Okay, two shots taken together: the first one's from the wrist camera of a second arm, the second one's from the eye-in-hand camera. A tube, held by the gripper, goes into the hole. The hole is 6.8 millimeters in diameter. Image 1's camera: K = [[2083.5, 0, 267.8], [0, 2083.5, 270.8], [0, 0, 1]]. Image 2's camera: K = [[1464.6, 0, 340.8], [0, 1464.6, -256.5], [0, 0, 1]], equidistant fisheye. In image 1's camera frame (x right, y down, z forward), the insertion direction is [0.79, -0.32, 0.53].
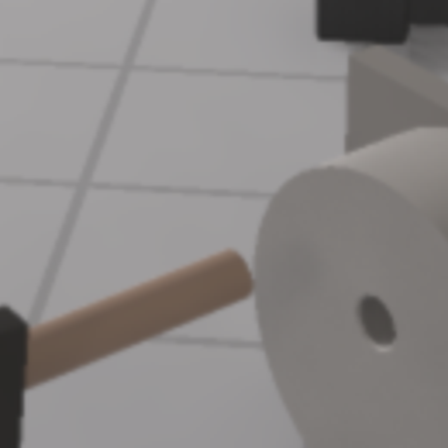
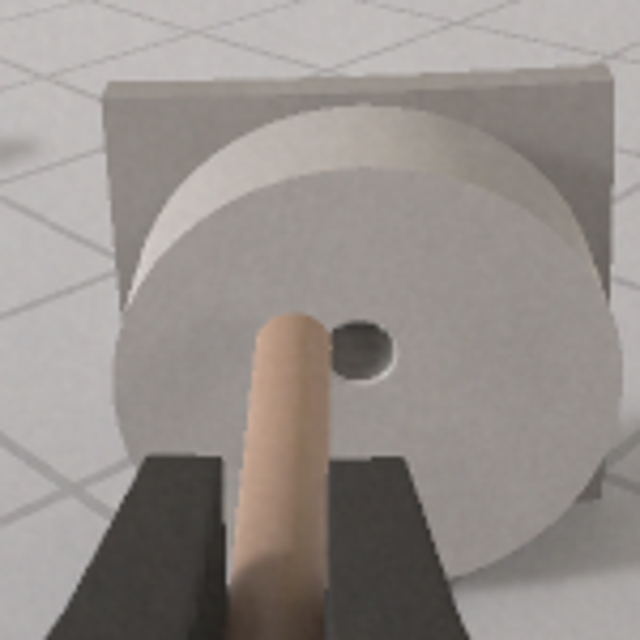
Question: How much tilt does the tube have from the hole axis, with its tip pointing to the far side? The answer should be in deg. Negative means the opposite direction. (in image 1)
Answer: 0
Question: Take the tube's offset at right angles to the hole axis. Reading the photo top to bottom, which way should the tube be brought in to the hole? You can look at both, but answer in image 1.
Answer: Toward the bottom
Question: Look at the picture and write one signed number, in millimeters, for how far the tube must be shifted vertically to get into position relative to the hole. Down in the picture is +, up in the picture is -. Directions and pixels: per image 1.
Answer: +12.0 mm
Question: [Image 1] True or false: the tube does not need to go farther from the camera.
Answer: False
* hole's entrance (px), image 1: [375, 322]
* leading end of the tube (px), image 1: [236, 274]
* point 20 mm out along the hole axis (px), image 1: [248, 378]
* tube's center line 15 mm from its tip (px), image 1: [133, 316]
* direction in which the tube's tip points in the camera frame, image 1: [0.79, -0.32, 0.53]
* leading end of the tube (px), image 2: [293, 345]
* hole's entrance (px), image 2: [359, 353]
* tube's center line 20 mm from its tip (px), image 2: [285, 478]
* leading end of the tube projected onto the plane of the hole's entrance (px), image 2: [299, 255]
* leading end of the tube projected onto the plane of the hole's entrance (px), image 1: [350, 227]
